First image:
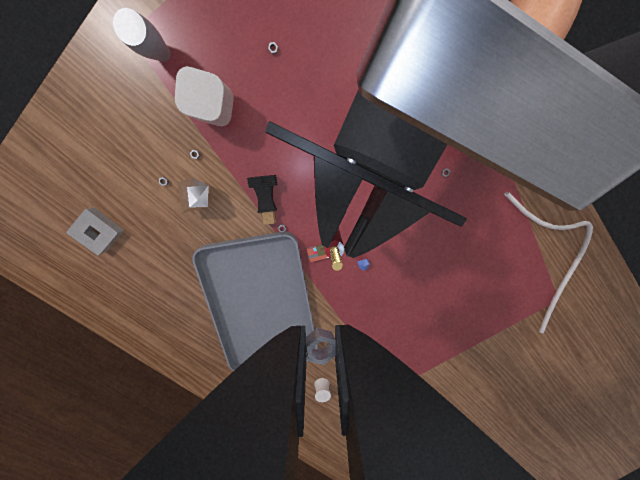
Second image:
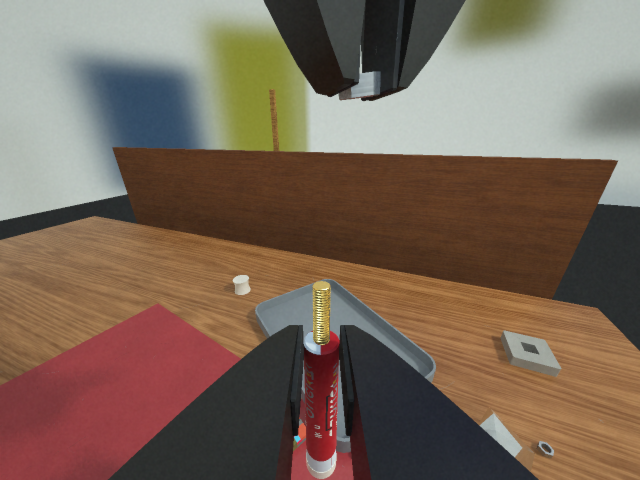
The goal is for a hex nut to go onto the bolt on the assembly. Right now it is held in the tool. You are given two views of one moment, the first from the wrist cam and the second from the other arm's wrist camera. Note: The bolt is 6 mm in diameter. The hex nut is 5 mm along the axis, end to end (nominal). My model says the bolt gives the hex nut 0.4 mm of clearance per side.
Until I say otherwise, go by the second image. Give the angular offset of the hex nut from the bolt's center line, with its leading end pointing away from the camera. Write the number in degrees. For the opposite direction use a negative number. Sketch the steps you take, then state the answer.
If it were straight, the hex nut would be seen about 102° from end-on
It's seen about 89° from end-on
Its rear end leans 102 - 89 = 13° towards the camera, so its leading end points away from the camera
Final answer: 13
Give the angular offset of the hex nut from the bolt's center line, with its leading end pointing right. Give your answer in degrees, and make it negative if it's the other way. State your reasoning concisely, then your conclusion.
Leading end at (359, 97)
10 mm back along its center line: (358, 50)
If it were straight, that would be at (361, 53)
The difference has a component of 4.1 px left
At about 4.02 px/mm, that's 4.1 / 4.02 = 1.0 mm
Its rear end leans asin(1.0 / 10) = 6° that way, so its leading end points right
Final answer: 6
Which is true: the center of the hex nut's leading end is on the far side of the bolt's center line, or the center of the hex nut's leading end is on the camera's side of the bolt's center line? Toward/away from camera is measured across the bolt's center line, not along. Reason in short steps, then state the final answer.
The second image: leading end at (359, 97), bolt at (321, 285)
The first image: leading end at (319, 340), bolt at (337, 266)
Let g be the gap along the axis, d the offset away from the second image's camera, and s the offset to the right in the second image
s ≈ 9.8 mm
In the second image it looks 49.4 mm out along the axis: 0.88 g + 0.48 d - 0.03 s = 49.4
In the first image it looks -10.6 mm across the axis (right is positive): -0.63 d - 0.77 s = -10.6
Solving: g = 53.8 mm, d = 4.8 mm
Final answer: Far side
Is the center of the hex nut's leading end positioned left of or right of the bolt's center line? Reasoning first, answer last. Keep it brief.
Leading end at (359, 97), bolt at (321, 285)
Gap along the axis ≈ 54.2 mm
Pushed straight on, it lands at (351, 279)
Its miss has a component of 29.6 px right
Scale that way ≈ 3.03 px/mm
Offset = 29.6 / 3.03 = 9.8 mm
Final answer: Right
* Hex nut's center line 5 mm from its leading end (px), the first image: (322, 350)
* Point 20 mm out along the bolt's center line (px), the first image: (340, 286)
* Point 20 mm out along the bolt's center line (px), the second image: (321, 225)
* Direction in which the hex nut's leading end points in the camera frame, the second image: [0.12, 0.85, 0.51]
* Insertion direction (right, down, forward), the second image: [0.00, 0.95, 0.31]
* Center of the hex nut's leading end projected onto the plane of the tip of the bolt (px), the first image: (317, 265)
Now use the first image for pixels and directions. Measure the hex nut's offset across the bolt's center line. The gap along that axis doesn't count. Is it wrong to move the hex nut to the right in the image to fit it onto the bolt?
No
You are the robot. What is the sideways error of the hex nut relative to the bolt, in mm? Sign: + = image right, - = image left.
-10.8 mm
